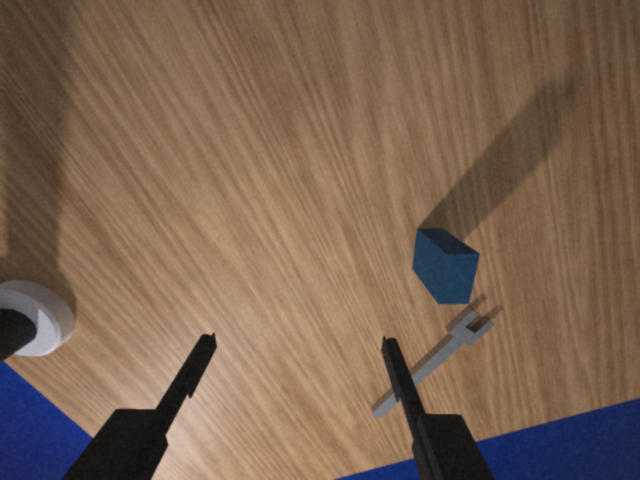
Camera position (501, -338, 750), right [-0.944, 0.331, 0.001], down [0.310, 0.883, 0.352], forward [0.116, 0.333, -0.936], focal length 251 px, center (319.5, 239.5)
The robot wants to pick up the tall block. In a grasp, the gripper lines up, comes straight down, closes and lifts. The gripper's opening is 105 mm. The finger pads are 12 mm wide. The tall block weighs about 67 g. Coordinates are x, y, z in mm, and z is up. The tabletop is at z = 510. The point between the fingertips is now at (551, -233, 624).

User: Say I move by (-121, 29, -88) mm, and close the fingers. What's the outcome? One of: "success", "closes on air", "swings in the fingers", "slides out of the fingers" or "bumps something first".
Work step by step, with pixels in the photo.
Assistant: Open fingertips: (381, 261) and (491, 264)
Their height above the table: 26 mm
Way in: clear.
The fingers overlap it by 38 mm from their tips.
Width at the pads: 25 mm
Once gripped, the pads press on it head-on.
Weight: about 67 g
Center of mass: (440, 262), 3 mm horizontally from the middle of where it's gripped
The pads can hold that.
Answer: success

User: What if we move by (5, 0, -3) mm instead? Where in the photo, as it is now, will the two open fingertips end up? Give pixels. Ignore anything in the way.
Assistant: (211, 338) and (373, 341)

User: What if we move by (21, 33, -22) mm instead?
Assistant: (222, 358) and (358, 360)
